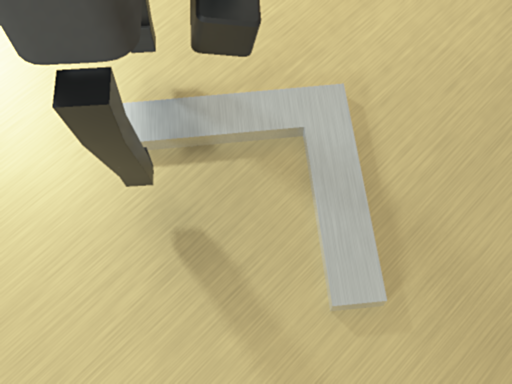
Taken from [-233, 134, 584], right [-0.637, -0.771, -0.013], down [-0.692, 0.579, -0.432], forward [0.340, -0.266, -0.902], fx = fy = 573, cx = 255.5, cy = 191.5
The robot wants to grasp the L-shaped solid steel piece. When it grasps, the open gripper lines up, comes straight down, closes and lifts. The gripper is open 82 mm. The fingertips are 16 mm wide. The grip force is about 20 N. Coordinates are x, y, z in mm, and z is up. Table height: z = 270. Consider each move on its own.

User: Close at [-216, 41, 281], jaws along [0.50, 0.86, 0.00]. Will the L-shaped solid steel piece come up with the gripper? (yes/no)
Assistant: no

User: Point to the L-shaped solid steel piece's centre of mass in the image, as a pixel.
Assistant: [279, 156]

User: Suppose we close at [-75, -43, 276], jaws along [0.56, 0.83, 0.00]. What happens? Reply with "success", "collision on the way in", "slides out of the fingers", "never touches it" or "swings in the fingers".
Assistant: never touches it
